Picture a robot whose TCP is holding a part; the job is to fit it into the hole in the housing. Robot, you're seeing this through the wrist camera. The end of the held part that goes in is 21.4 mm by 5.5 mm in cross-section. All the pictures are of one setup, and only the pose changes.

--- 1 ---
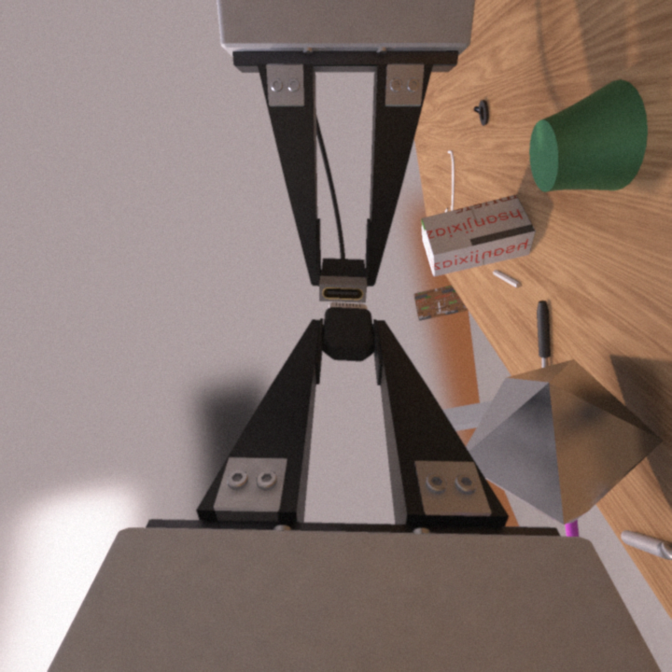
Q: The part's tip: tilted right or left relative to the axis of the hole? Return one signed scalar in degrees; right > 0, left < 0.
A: 0
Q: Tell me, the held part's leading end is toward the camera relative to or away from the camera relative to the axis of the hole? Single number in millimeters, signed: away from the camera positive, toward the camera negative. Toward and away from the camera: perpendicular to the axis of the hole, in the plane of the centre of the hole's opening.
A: 4.4
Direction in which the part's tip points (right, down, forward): [0.02, -0.54, 0.84]
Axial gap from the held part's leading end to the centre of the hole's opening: 8.2 mm

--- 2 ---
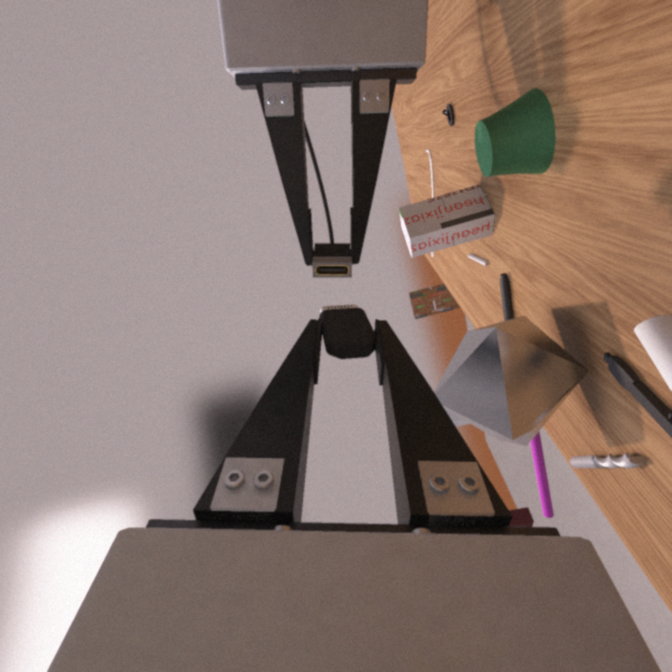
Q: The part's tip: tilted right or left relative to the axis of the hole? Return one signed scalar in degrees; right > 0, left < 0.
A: -8
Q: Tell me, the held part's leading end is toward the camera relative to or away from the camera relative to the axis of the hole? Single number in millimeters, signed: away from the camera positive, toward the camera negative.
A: 0.4
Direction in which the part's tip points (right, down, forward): [-0.14, -0.48, 0.86]
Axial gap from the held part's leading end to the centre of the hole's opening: 55.5 mm

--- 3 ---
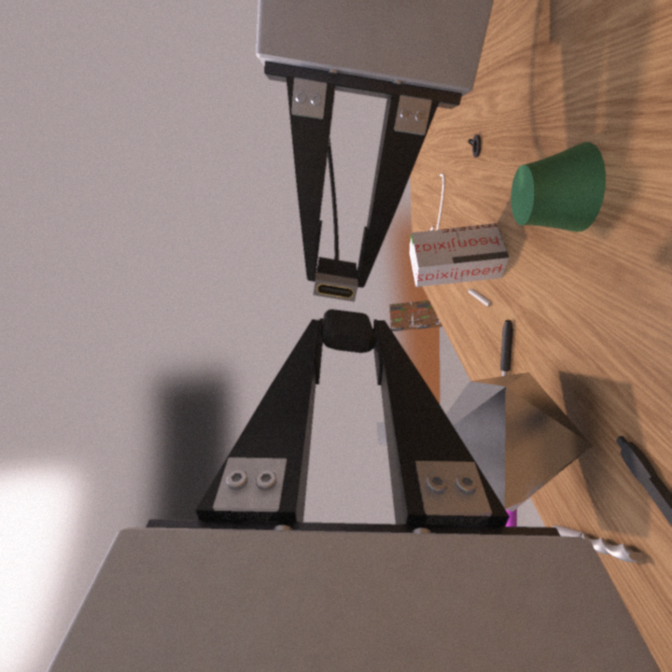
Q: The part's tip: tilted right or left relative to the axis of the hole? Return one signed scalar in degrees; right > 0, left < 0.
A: -2
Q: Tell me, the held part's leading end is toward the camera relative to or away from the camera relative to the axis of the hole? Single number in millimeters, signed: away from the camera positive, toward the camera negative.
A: 0.8
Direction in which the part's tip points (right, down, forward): [-0.02, -0.34, 0.94]
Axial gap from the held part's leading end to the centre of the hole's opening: 29.4 mm
